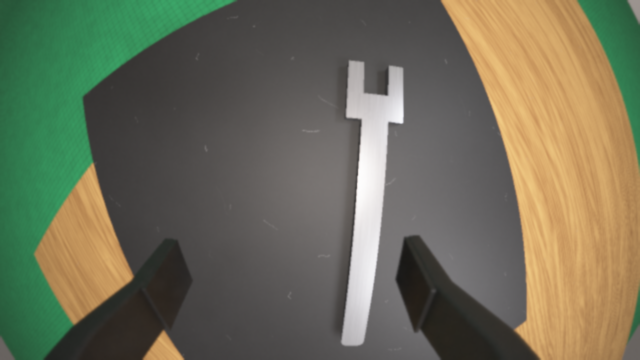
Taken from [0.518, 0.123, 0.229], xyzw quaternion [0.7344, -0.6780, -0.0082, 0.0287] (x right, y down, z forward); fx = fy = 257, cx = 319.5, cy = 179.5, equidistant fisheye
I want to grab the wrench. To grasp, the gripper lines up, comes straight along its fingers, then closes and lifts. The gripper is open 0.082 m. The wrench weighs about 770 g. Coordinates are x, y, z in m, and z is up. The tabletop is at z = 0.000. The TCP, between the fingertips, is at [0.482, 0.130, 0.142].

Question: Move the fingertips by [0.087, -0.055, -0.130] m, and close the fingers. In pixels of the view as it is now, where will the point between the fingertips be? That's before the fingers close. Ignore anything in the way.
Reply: [373, 112]

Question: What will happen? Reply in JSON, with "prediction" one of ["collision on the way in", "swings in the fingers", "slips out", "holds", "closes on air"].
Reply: {"prediction": "slips out"}
